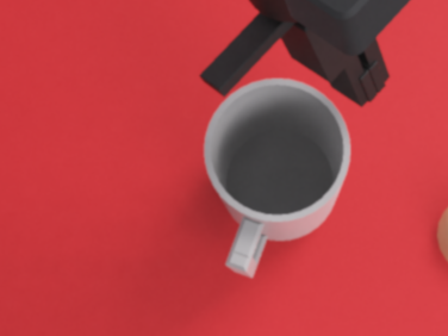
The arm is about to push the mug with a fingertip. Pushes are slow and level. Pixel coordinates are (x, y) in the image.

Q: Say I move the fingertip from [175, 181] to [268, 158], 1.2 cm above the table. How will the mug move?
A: It slides, and turns clockwise by about 40° (seen from above).
